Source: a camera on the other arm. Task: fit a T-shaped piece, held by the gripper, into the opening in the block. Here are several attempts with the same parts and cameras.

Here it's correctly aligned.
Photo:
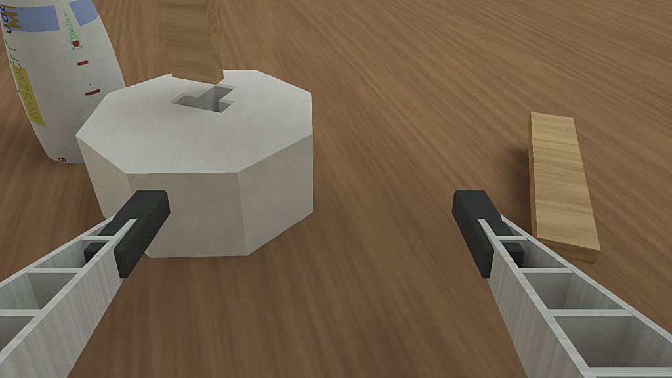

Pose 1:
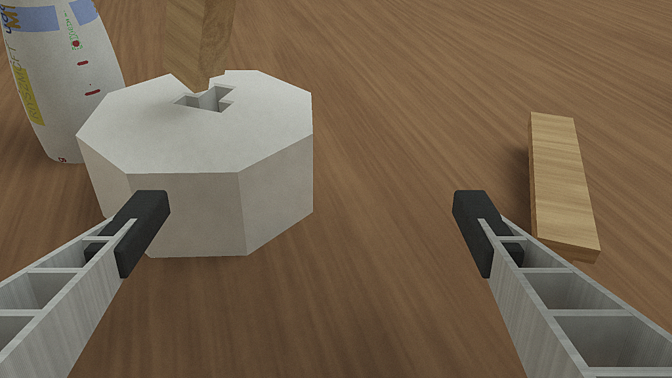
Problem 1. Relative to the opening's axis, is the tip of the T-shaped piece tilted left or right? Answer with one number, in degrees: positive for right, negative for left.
-13
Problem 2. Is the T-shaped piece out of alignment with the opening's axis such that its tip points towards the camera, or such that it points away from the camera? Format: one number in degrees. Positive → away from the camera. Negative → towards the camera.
+10
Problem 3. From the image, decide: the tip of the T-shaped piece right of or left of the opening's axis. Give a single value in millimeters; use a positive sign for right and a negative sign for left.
-3.3
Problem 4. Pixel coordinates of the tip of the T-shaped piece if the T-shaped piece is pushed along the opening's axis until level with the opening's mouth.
(203, 100)

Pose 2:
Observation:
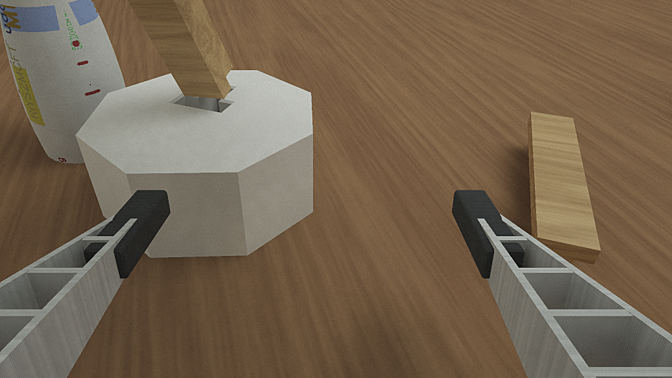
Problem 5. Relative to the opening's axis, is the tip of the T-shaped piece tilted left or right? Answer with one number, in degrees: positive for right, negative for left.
+17
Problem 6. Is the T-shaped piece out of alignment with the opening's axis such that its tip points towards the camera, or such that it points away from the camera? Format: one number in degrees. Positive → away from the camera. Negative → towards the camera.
+11
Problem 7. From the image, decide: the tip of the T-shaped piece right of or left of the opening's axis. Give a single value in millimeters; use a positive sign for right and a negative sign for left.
+2.9
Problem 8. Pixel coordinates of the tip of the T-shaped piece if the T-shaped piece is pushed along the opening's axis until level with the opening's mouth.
(217, 96)

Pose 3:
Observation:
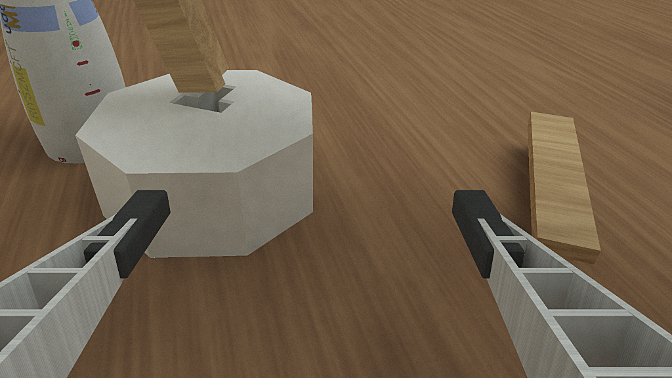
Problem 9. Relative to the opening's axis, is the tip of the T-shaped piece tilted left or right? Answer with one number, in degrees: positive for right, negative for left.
+15
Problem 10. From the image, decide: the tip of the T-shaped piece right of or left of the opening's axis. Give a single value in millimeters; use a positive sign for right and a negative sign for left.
+1.0
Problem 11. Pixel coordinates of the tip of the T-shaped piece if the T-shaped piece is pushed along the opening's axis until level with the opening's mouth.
(212, 93)

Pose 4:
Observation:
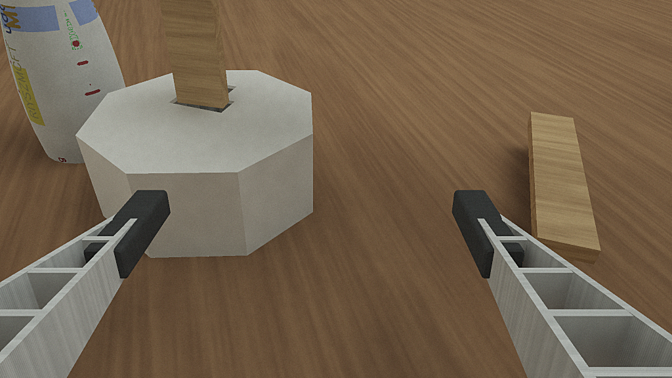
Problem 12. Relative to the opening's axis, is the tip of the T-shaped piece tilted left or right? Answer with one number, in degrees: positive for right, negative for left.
-1
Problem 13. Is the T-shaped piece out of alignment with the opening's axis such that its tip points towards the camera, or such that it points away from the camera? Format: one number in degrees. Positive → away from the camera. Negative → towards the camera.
0
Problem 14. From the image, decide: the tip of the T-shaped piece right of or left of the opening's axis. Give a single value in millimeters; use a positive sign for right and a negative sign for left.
0.0
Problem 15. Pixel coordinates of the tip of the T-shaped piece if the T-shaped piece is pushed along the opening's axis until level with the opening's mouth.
(210, 95)

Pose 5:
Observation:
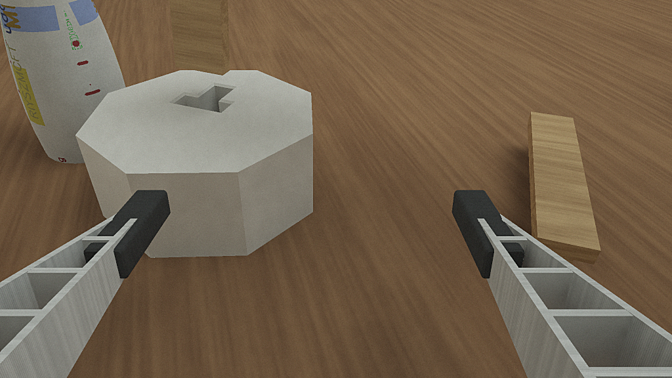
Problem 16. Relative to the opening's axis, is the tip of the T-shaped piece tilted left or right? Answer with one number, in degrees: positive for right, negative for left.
-5
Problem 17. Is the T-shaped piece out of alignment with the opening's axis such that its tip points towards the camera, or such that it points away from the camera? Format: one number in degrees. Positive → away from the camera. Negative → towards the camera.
-2
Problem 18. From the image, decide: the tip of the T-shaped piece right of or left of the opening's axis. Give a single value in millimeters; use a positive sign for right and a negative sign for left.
+2.0
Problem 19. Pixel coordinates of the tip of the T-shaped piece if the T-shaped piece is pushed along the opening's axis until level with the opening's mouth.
(215, 97)
